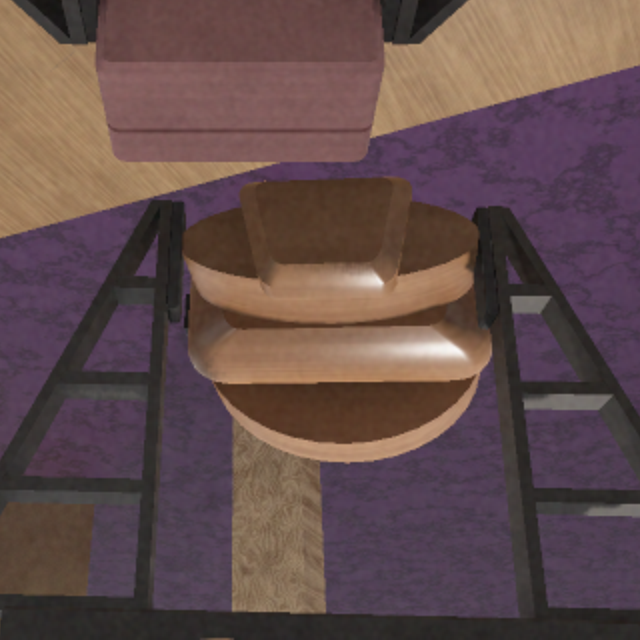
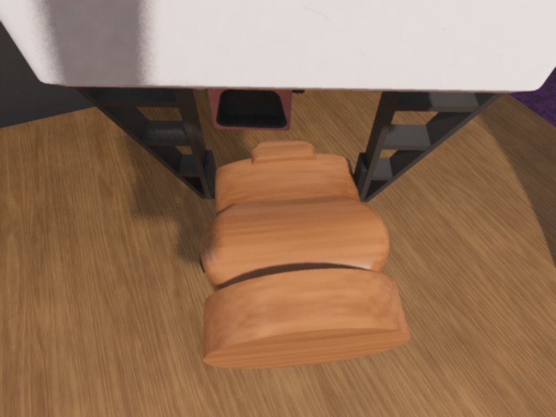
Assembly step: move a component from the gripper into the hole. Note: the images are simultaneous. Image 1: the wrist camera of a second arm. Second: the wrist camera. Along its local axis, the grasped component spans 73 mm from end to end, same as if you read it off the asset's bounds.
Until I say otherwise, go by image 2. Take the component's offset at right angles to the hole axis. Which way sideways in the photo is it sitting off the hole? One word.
right
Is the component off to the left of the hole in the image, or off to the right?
It's off to the right.
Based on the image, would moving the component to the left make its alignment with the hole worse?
No
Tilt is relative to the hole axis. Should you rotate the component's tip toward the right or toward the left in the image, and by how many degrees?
Toward the right, 7°
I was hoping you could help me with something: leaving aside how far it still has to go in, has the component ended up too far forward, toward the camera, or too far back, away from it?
forward
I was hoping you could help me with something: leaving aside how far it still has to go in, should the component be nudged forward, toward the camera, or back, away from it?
back
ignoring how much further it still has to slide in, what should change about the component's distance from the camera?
make it farther
